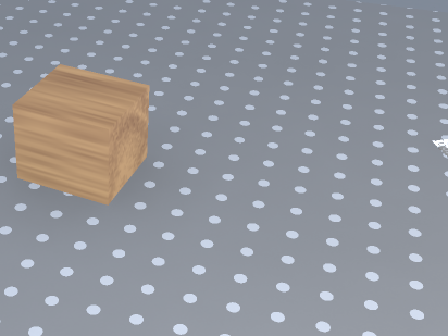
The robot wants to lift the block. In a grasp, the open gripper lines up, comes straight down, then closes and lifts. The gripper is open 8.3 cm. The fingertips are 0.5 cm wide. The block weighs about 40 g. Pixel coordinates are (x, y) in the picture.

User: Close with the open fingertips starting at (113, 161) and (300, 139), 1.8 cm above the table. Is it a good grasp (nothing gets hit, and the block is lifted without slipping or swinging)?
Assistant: No.
